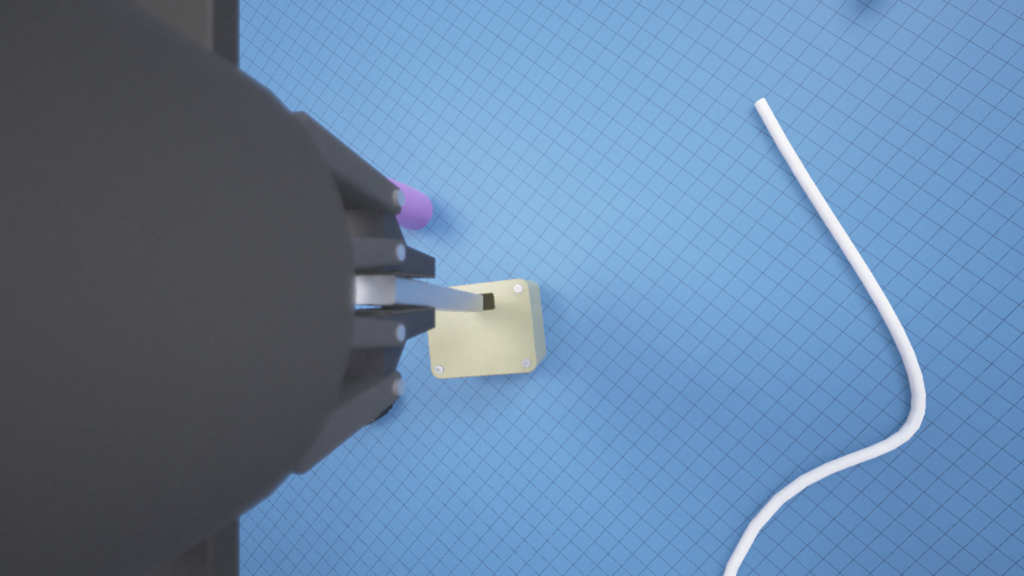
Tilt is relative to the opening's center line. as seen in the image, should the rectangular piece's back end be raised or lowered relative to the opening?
it should be lowered.
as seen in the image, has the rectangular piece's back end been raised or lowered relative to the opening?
it's been raised.
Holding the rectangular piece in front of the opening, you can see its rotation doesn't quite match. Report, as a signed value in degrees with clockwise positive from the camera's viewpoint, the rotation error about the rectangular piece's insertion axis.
+6.2 degrees
